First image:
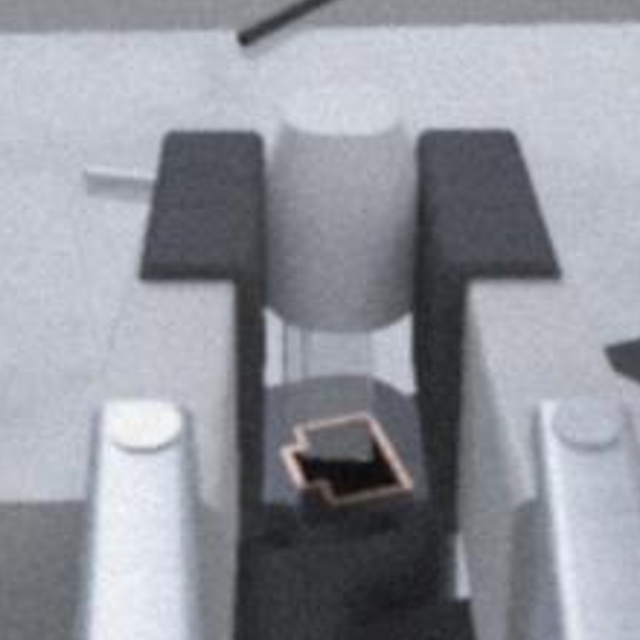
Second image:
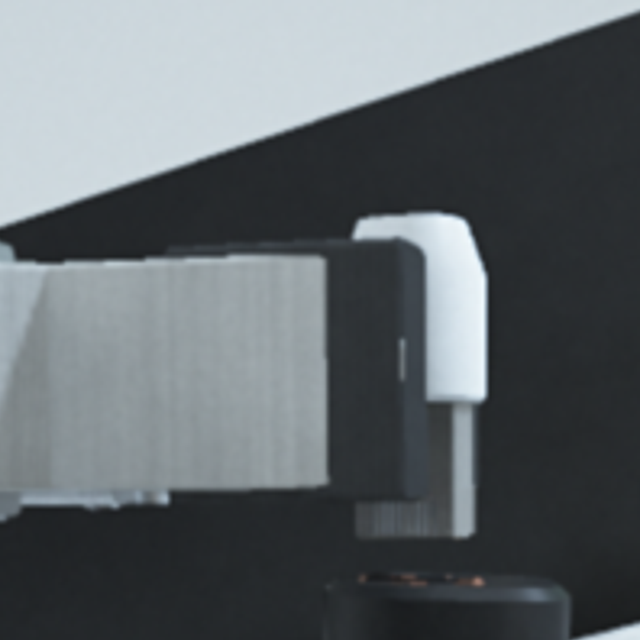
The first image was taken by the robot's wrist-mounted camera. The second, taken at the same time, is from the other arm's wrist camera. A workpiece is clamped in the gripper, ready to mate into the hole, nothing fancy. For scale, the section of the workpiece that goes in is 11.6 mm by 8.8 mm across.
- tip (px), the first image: [338, 423]
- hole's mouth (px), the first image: [350, 456]
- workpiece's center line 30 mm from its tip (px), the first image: [341, 154]
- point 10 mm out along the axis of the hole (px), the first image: [348, 371]
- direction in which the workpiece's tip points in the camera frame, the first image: [0.00, 0.95, 0.31]
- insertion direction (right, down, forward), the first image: [0.03, 0.96, 0.28]
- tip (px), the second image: [414, 536]
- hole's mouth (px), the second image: [421, 580]
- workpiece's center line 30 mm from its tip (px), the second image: [412, 266]
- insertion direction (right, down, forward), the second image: [-0.03, 1.00, 0.06]
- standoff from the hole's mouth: 5 mm
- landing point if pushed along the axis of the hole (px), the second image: [413, 579]
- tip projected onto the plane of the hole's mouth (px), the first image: [340, 464]
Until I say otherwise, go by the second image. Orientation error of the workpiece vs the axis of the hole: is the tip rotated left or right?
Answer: right
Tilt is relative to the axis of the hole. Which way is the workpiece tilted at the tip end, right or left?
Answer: Right
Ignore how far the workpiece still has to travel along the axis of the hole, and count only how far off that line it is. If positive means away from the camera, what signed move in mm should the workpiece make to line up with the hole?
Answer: -1 mm
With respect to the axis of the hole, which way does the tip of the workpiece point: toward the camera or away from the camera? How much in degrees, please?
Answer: away, 1.4 degrees
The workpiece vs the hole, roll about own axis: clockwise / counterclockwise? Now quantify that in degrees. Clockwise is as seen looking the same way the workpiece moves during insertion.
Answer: clockwise, 19.9 degrees
